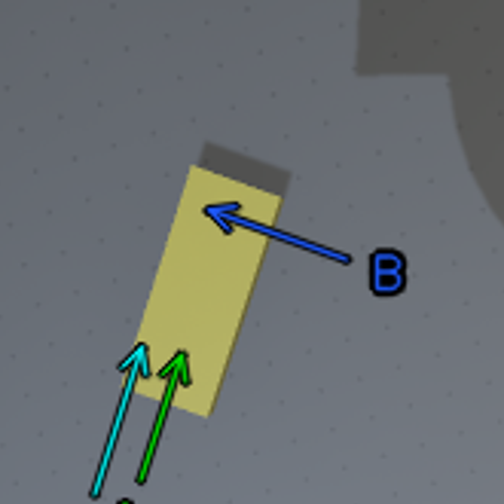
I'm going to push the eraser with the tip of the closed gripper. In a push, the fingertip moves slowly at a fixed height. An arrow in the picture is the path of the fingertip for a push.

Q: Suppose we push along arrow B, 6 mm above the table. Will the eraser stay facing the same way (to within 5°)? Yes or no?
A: No
